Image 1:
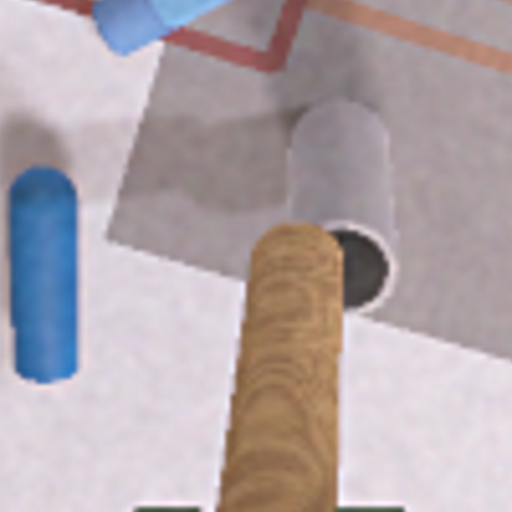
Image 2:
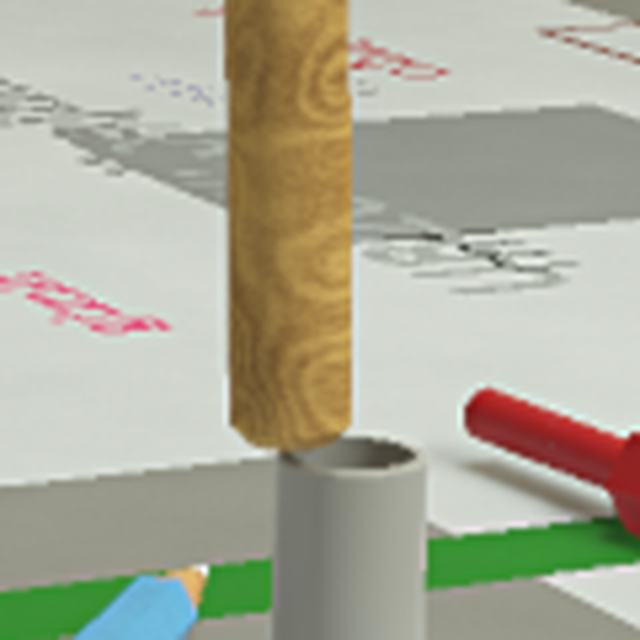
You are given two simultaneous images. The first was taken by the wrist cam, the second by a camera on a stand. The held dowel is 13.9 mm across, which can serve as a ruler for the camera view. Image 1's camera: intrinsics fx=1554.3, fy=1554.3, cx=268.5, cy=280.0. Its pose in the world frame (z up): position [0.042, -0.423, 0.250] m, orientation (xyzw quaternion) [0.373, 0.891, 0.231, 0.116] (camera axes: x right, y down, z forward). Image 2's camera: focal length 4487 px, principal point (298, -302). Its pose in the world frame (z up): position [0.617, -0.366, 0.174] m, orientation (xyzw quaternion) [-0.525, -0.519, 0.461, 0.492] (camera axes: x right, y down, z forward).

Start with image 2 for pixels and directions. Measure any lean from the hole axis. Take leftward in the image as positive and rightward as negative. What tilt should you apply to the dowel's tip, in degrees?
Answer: 2°
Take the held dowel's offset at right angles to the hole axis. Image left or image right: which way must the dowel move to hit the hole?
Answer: Image right
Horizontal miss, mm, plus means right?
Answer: -6.9 mm
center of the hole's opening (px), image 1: (341, 270)
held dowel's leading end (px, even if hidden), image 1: (297, 257)
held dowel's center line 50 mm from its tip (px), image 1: (282, 446)
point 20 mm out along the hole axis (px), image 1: (342, 341)
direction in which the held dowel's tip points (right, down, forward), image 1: [0.05, -0.47, 0.88]
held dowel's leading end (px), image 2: (290, 440)
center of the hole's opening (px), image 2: (352, 453)
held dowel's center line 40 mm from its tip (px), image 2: (288, 86)
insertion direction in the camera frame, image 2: [-0.03, 1.00, 0.09]
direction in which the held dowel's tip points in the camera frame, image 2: [0.01, 1.00, 0.08]
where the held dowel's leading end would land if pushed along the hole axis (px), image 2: (290, 457)
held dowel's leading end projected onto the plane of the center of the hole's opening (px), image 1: (297, 251)
